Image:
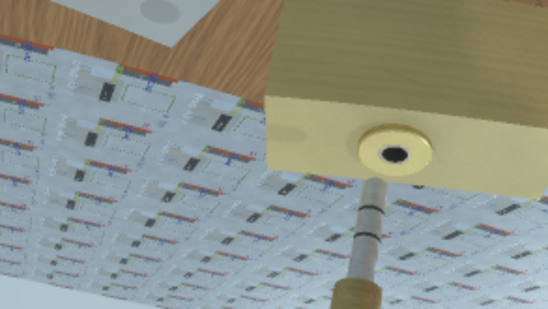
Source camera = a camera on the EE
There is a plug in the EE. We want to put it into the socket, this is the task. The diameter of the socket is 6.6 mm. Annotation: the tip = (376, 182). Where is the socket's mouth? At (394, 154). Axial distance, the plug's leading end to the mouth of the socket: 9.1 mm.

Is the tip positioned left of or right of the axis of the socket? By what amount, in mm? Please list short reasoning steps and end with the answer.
Tip at (376, 182), socket at (394, 154)
Gap along the axis ≈ 9.1 mm
Pushed straight in, it lands at (378, 153)
Its miss has a component of 16.4 px left
Scale that way ≈ 3.96 px/mm
Offset = 16.4 / 3.96 = 4.1 mm
Final answer: Left, 4.1 mm

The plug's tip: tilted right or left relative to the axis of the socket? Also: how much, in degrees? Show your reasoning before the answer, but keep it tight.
Tip at (376, 182)
30 mm back along its center line: (358, 290)
If it were straight, that would be at (368, 291)
The difference has a component of 10.1 px left
At about 4.46 px/mm, that's 10.1 / 4.46 = 2.3 mm
Its tail end leans asin(2.3 / 30) = 4° that way, so its tip points right
Final answer: Right, 4 degrees

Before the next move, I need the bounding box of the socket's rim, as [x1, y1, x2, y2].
[381, 146, 407, 162]

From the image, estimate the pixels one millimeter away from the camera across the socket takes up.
2.4

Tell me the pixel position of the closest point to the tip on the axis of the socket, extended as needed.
(393, 183)
